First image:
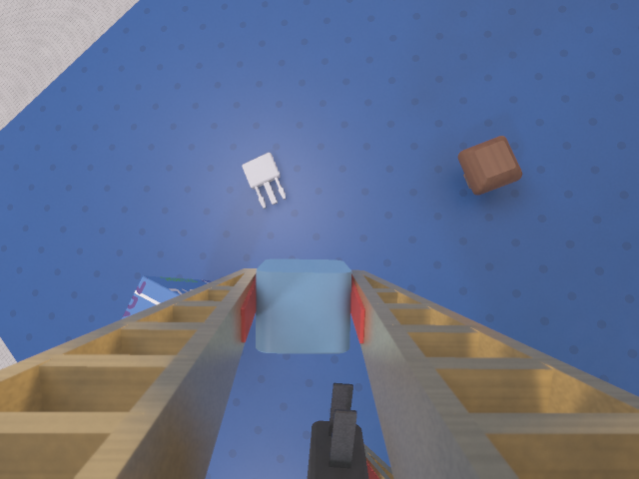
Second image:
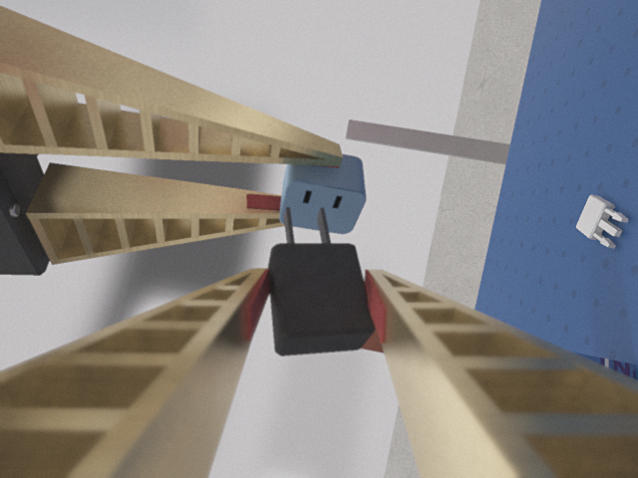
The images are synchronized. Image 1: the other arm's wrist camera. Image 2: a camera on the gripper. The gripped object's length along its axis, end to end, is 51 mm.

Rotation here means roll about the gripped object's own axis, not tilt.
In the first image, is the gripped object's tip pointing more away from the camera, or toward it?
Toward
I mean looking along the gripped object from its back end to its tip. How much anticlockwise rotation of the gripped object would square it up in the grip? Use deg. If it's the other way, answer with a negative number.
+11
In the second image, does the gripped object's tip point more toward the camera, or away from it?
Away
